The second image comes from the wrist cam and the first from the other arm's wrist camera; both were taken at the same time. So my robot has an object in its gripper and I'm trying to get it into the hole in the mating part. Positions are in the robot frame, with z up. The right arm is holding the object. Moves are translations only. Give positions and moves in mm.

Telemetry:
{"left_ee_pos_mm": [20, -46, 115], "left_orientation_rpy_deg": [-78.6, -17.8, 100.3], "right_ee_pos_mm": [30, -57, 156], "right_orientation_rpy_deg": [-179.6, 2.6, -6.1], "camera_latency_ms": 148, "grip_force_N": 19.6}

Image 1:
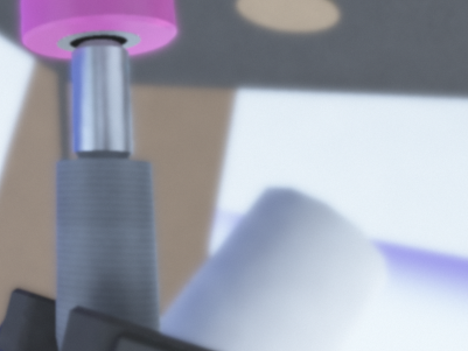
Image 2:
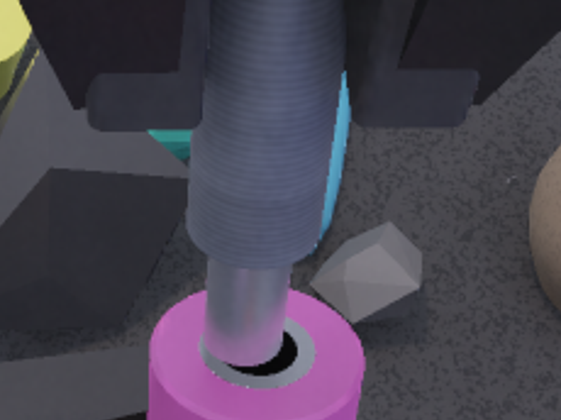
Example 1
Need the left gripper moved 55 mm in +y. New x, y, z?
[20, 9, 115]
